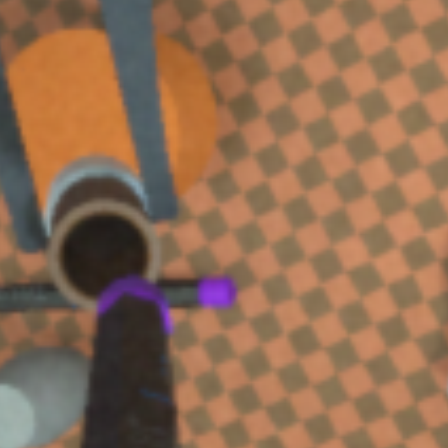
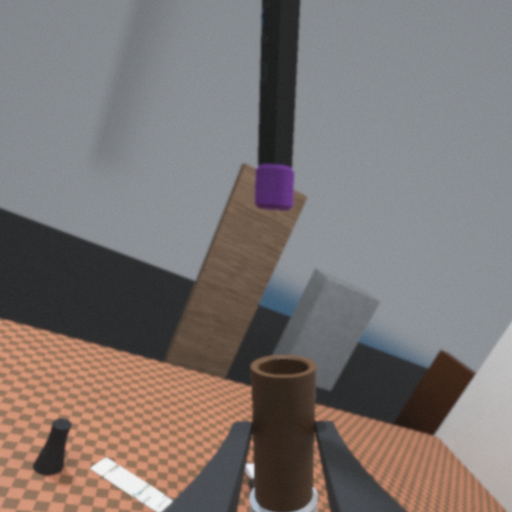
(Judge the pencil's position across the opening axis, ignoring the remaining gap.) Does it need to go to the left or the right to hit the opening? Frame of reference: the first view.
left
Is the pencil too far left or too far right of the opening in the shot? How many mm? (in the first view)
Right, 3.0 mm
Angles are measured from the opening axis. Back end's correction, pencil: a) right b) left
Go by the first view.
a
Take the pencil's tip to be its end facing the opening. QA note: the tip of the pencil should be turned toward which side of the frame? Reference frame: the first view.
Left
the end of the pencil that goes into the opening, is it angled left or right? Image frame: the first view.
right
